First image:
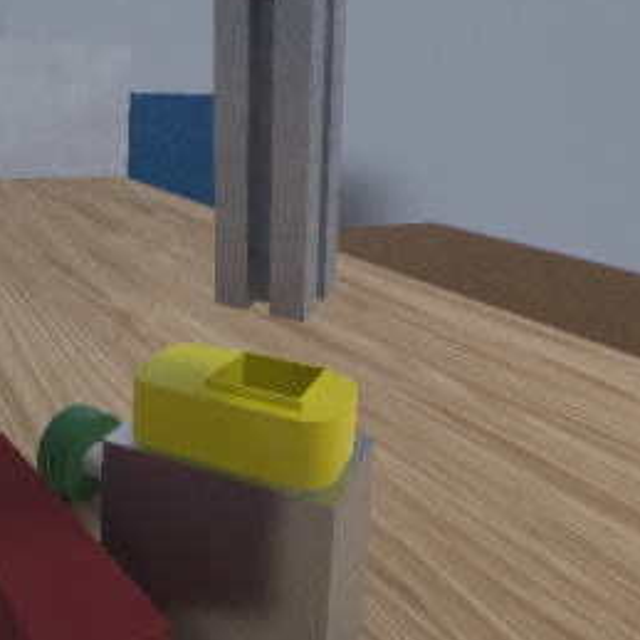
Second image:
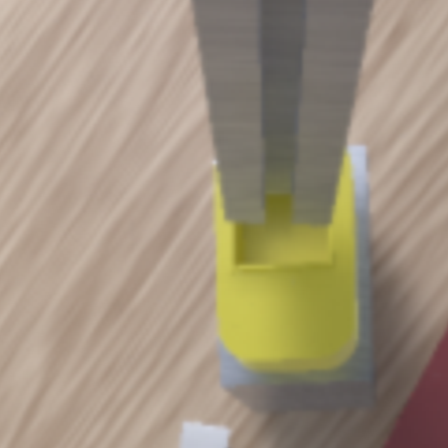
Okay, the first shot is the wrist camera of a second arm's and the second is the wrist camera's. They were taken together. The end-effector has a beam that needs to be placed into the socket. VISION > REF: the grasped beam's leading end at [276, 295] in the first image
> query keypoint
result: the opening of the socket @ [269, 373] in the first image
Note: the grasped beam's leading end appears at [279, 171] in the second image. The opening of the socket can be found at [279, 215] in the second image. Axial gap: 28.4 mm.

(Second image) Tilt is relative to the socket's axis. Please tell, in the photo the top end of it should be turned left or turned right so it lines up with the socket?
left

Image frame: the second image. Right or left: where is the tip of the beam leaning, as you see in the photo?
left

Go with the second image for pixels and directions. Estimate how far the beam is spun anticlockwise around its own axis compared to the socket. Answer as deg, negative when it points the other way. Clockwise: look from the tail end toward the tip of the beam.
-2
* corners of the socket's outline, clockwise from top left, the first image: [210, 378], [244, 351], [326, 368], [298, 399]
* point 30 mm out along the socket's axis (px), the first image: [274, 287]
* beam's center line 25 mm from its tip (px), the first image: [277, 223]
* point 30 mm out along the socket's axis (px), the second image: [265, 177]
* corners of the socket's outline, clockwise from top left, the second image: [231, 170], [326, 164], [328, 260], [233, 266]
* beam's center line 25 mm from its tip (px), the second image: [280, 128]
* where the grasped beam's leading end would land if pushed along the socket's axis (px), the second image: [291, 208]
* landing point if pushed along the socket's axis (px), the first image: [271, 378]
